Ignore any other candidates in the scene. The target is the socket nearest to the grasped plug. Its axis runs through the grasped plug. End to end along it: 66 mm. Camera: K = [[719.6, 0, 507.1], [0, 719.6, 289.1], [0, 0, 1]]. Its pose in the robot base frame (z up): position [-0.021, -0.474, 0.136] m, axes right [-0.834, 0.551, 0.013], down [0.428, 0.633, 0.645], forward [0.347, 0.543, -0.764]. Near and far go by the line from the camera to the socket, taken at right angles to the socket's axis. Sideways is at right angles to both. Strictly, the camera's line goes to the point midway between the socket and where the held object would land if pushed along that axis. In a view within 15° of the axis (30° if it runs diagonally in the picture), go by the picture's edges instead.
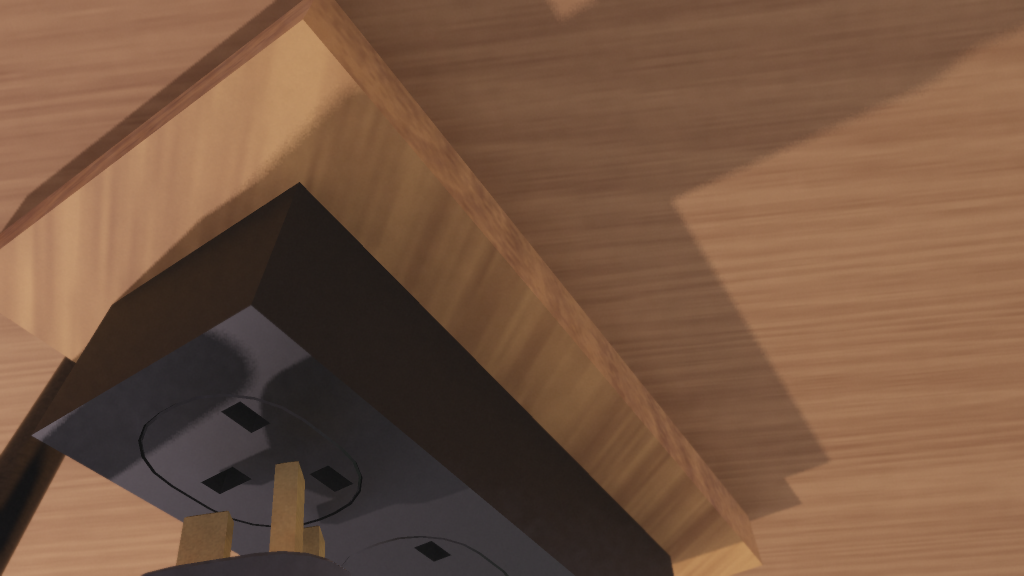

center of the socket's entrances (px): (253, 467)
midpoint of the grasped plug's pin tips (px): (250, 511)
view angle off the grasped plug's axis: 57.6°
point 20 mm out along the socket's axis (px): (223, 567)
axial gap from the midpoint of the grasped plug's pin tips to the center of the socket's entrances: 4.8 mm
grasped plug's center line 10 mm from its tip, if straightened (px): (236, 560)
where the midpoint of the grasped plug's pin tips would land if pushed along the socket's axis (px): (257, 489)
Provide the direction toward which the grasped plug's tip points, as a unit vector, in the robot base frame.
[0.12, -0.11, -0.99]
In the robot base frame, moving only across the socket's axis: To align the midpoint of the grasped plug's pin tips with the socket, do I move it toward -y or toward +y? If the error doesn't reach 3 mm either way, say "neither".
-y
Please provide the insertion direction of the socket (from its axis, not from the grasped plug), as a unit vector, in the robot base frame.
[0.00, 0.00, -1.00]
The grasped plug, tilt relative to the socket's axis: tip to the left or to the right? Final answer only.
left
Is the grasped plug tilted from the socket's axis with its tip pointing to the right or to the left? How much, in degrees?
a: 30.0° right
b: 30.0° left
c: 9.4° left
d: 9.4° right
c
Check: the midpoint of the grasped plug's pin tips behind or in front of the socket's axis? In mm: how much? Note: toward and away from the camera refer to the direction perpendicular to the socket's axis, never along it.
7.1 mm behind
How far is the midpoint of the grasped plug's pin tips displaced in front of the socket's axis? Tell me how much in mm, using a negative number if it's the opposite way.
-7.1
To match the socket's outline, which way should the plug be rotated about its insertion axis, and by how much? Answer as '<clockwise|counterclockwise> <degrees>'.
counterclockwise 33.5
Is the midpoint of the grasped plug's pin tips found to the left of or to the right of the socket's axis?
right
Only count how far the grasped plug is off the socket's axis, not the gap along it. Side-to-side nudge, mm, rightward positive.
-1.8 mm
